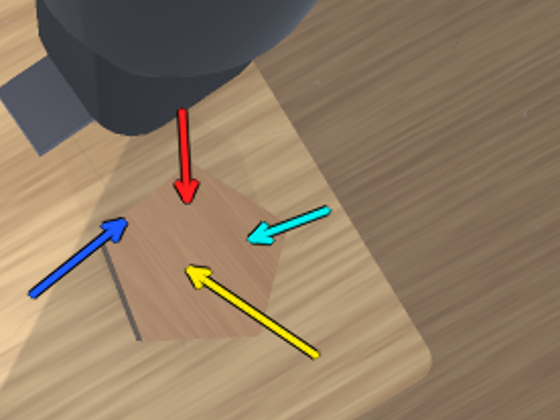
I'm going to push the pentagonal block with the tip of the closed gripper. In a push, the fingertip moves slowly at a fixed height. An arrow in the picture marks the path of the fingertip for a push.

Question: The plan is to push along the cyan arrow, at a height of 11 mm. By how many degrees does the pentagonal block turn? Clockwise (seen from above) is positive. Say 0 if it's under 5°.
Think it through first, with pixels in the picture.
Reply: The push goes from [326, 210] to [252, 238].
In the picture, it goes mostly left.
The center of mass is at [190, 261].
The push's line passes through the center of mass.
Pushing left, through the center of mass, slides it with almost no turn.
Answer: 0
